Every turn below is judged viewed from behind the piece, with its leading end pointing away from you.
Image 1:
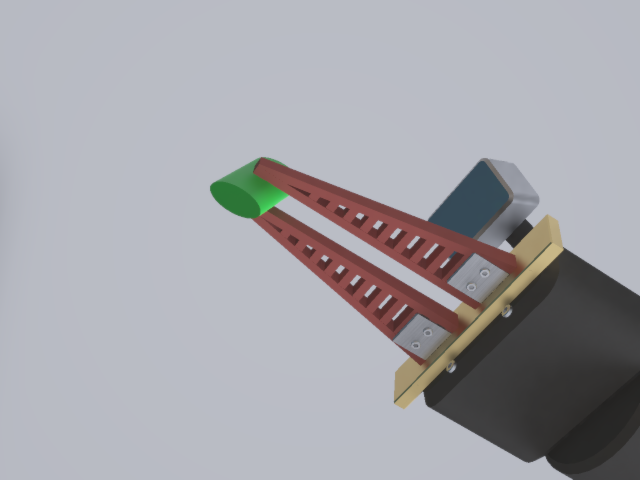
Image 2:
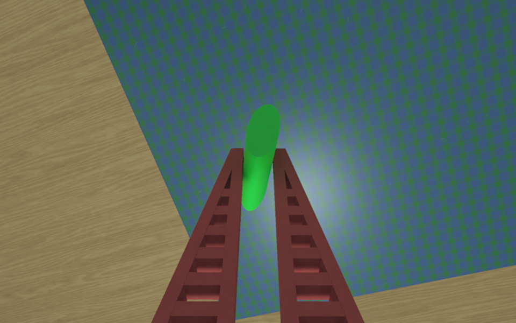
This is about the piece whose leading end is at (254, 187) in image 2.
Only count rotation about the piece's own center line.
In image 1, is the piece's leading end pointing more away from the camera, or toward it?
toward

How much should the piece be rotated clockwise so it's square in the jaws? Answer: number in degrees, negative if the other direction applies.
-13

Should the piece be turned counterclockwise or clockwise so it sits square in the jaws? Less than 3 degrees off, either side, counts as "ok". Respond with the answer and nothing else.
counterclockwise
